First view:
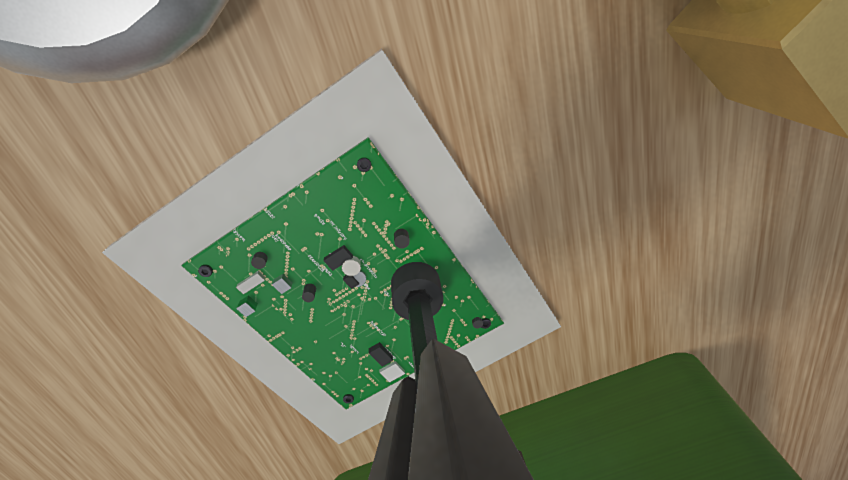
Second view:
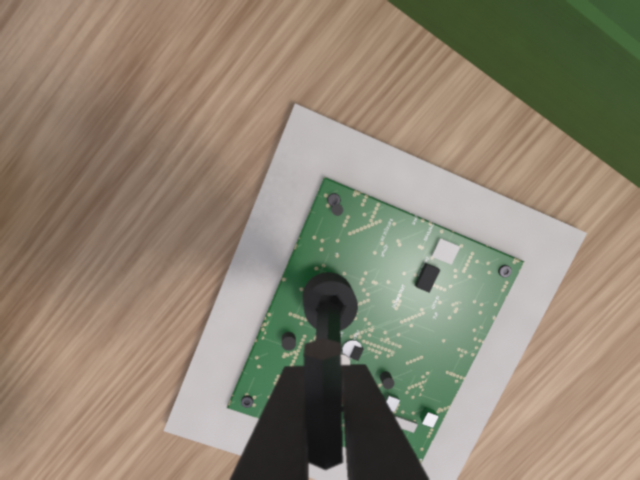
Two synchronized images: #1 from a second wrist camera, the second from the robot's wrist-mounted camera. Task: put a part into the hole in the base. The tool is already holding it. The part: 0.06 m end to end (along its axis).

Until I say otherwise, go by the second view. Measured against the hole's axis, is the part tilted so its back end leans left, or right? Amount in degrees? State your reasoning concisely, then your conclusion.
Tip at [329, 312]
50 mm back along its center line: [326, 419]
If it were straight, that would be at [353, 400]
The difference has a component of 31.3 px left
At about 4.94 px/mm, that's 31.3 / 4.94 = 6.3 mm
Its back end leans asin(6.3 / 50) = 7° that way, so its tip points right
=> left, 7 deg
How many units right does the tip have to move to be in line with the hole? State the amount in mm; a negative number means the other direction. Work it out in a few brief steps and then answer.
Tip at [329, 312], hole at [331, 307]
Gap along the axis ≈ 2.6 mm
Pushed straight in, it lands at [328, 309]
Its miss has a component of 3.0 px left
Scale that way ≈ 3.25 px/mm
Offset = 3.0 / 3.25 = 0.9 mm
=> 0.9
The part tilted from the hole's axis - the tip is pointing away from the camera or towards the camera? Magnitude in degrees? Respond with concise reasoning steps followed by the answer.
Tip at [329, 312]
50 mm back along its center line: [326, 419]
If it were straight, that would be at [353, 400]
The difference has a component of 11.9 px away from the camera
At about 4.43 px/mm, that's 11.9 / 4.43 = 2.7 mm
Its back end leans asin(2.7 / 50) = 3° that way, so its tip points towards the camera
=> towards, 3 deg
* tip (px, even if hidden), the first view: [418, 303]
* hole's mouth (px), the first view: [417, 300]
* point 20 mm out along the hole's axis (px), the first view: [423, 342]
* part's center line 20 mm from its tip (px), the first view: [423, 338]
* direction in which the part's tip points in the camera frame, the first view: [-0.08, -0.36, 0.93]
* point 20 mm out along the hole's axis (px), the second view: [338, 333]
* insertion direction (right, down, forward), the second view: [-0.08, -0.21, 0.97]
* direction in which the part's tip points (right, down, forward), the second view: [0.03, -0.29, 0.96]
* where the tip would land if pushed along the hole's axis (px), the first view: [417, 298]
